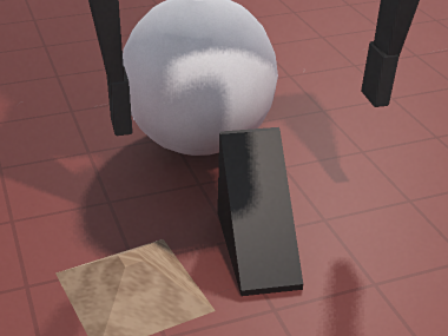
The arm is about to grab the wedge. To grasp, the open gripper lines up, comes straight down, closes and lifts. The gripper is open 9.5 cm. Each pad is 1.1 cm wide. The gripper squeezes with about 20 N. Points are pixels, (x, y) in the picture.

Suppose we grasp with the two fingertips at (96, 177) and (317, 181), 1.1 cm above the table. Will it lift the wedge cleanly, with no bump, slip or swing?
No
